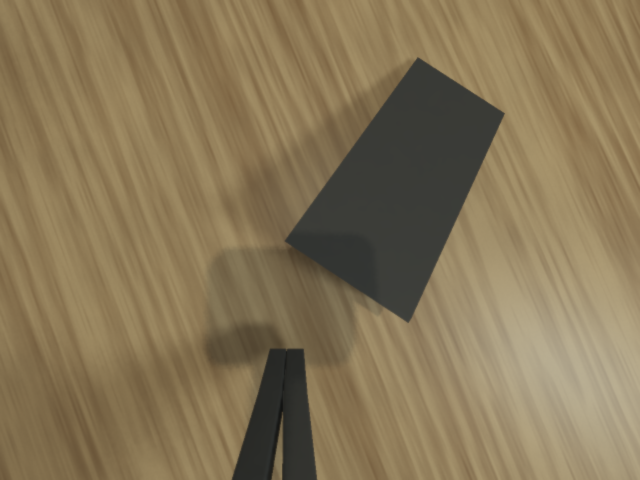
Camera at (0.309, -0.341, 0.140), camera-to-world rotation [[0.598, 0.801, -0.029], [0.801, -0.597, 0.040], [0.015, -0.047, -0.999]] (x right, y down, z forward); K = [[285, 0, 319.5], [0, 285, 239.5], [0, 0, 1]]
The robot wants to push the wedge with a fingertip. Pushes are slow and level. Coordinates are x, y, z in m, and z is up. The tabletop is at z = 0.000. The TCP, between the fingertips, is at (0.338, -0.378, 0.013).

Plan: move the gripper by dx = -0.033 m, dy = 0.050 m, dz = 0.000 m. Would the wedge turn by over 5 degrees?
Yes.
